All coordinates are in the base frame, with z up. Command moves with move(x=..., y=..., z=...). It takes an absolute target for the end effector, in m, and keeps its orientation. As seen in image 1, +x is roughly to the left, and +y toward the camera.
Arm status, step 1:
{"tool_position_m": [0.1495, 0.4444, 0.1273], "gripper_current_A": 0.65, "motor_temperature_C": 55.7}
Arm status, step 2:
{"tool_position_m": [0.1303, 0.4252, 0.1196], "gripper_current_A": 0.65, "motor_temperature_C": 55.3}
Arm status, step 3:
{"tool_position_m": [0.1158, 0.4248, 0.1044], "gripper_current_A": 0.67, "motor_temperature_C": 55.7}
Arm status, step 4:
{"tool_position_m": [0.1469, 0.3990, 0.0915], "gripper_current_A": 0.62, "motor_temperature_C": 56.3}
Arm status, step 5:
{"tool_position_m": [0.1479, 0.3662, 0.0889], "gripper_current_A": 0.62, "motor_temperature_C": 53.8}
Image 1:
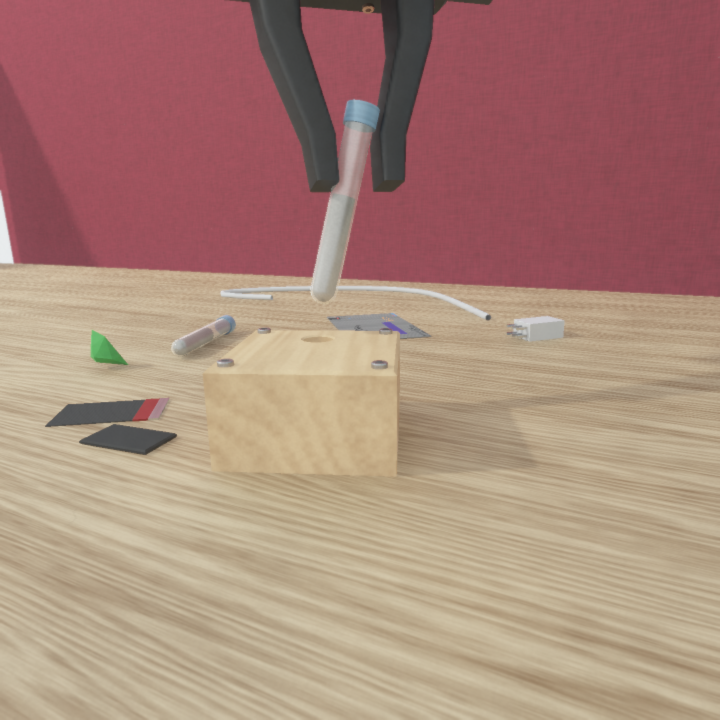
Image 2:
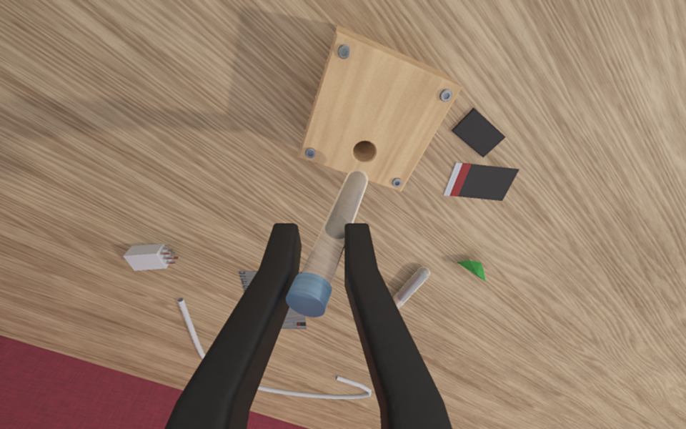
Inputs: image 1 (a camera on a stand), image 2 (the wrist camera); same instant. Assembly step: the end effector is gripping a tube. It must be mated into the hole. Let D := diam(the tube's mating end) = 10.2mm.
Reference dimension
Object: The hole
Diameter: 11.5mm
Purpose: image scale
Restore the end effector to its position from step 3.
move(x=0.1158, y=0.4248, z=0.1044)
